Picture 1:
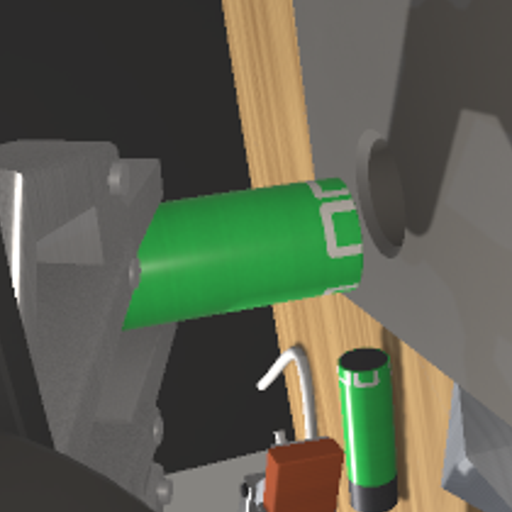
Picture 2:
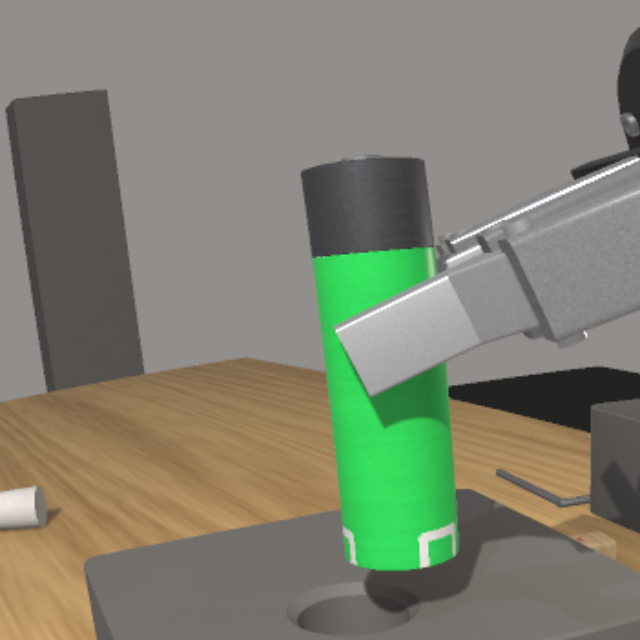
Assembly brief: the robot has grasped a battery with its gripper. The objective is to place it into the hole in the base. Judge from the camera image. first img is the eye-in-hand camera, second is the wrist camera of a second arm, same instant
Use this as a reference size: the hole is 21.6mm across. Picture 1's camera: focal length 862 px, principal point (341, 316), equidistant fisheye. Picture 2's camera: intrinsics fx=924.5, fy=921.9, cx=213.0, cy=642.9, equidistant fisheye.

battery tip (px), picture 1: (345, 233)
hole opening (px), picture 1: (379, 194)
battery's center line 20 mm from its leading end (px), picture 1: (238, 250)
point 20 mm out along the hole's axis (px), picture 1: (280, 212)
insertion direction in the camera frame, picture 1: [0.94, -0.21, 0.27]
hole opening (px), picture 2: (353, 607)
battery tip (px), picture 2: (402, 553)
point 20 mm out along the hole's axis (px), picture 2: (346, 505)
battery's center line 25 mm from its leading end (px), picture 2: (391, 419)
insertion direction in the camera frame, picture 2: [0.11, 0.90, 0.42]
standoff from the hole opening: 10.6 mm
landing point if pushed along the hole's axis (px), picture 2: (404, 605)
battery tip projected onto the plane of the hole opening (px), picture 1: (398, 223)
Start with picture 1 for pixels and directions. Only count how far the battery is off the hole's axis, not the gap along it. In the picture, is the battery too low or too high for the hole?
It's too low in the picture.
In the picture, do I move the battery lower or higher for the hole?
Move it higher in the picture.
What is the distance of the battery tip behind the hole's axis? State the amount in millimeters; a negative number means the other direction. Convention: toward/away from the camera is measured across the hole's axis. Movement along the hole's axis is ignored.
-7.5
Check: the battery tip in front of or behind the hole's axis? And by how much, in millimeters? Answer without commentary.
7.5 mm in front
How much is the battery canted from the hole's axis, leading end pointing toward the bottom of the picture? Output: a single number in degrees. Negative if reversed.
2
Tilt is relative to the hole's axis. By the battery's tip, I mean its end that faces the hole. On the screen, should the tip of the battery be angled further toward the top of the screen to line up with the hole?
Yes
